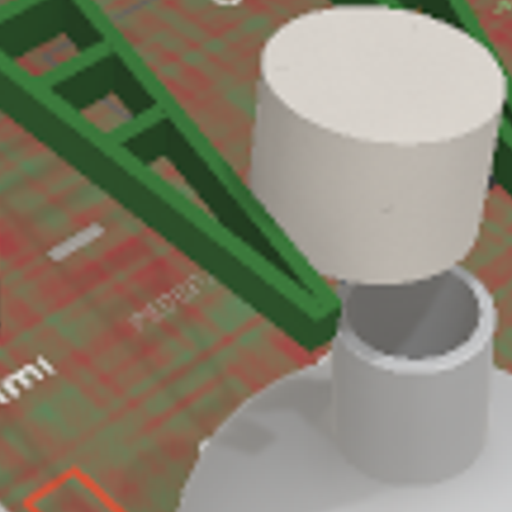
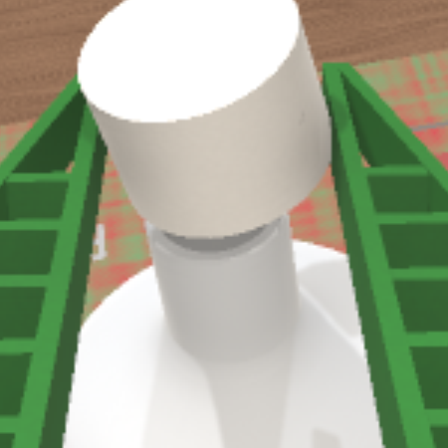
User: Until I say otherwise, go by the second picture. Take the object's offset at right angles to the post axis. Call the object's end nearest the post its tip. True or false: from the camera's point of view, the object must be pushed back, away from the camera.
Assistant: True
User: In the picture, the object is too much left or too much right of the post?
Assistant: Too much right
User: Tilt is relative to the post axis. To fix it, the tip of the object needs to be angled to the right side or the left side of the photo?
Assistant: It needs to be angled to the left side.
